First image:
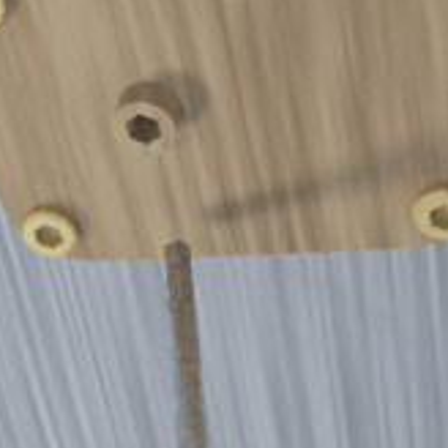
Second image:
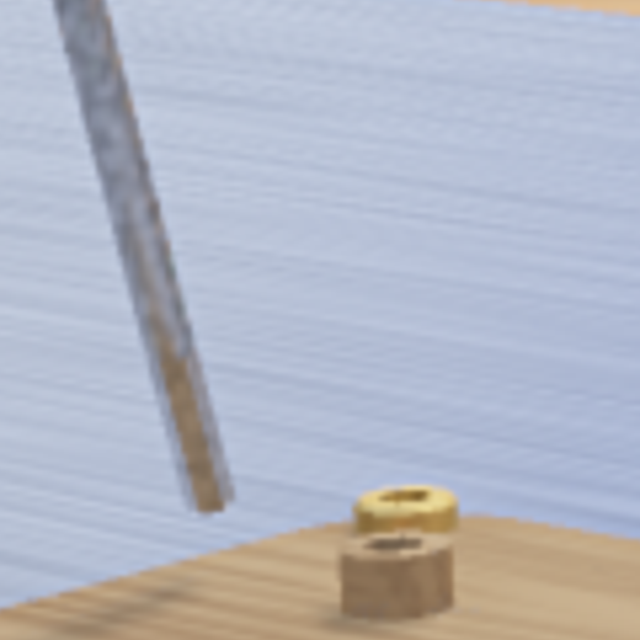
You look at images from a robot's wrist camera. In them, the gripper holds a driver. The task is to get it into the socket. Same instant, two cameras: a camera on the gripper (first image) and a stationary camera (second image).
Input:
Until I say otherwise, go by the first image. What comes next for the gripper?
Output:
Tilt the driver's rear end 12° to the left and 5° further from the camera, pivoting on its leading end. Twist it 12° anticlockwise, as seen from its rear end. Shift the driver 7 mm to the left and 14 mm nearer to the camera. Then guide it straight in.
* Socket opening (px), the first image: (143, 129)
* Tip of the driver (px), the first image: (176, 250)
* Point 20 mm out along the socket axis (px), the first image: (101, 257)
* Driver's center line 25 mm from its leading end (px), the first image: (190, 416)
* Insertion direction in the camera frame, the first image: [0.25, -0.63, 0.73]
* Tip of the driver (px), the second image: (211, 506)
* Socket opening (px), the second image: (394, 544)
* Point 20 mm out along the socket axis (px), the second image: (373, 203)
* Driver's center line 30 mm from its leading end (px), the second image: (87, 33)
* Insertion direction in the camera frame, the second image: [0.05, 0.94, 0.33]
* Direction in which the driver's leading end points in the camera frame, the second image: [0.22, 0.86, 0.47]
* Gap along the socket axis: 0 mm
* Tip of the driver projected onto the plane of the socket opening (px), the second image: (212, 513)
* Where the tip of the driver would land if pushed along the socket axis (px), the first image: (177, 247)

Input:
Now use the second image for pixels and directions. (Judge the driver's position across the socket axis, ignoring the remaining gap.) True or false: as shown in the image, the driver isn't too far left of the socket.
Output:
False

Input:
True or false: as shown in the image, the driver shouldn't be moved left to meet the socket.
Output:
True
